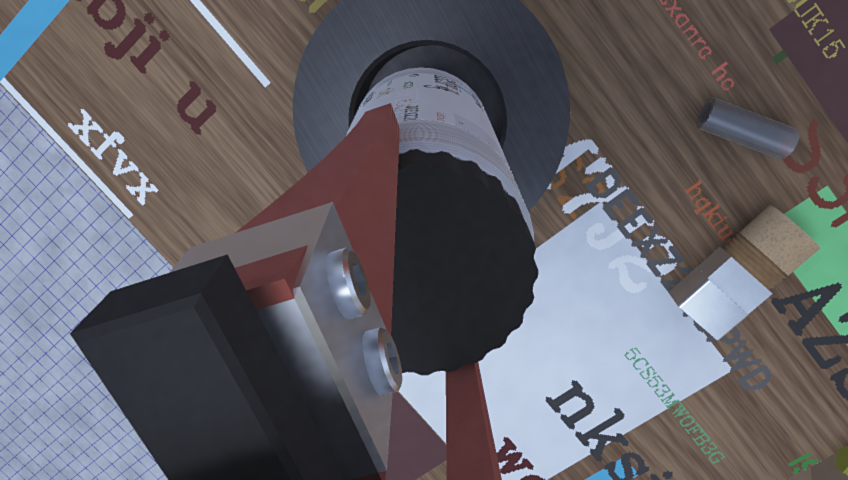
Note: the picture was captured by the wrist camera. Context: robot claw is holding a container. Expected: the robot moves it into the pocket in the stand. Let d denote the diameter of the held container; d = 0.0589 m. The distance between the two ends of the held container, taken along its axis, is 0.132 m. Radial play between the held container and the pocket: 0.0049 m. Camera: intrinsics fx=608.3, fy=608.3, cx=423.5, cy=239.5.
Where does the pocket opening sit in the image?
(426, 123)
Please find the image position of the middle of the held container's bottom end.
(421, 136)
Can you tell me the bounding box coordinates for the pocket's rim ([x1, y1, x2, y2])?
[353, 45, 502, 197]
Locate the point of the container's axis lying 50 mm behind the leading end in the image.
(421, 171)
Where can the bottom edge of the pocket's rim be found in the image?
(426, 197)
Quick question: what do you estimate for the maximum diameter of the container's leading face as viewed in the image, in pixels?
126 px
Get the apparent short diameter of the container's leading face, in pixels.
123 px
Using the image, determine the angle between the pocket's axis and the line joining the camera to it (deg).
9 deg
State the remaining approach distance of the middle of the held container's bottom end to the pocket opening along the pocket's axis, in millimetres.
Unclear when looking along the axis: probably 0 to 24 mm. A look from the side would help.
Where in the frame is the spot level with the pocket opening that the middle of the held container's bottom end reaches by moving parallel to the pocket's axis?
(425, 132)
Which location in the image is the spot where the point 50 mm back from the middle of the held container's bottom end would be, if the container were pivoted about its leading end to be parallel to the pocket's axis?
(404, 154)
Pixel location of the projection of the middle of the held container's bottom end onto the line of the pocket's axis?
(422, 127)
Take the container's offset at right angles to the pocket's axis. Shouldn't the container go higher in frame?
Yes
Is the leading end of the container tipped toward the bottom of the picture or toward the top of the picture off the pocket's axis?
Up
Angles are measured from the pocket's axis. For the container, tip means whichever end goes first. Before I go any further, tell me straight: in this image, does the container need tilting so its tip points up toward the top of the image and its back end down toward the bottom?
No
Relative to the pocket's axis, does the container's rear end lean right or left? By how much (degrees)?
Right, 7 deg
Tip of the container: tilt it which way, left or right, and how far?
7° to the right
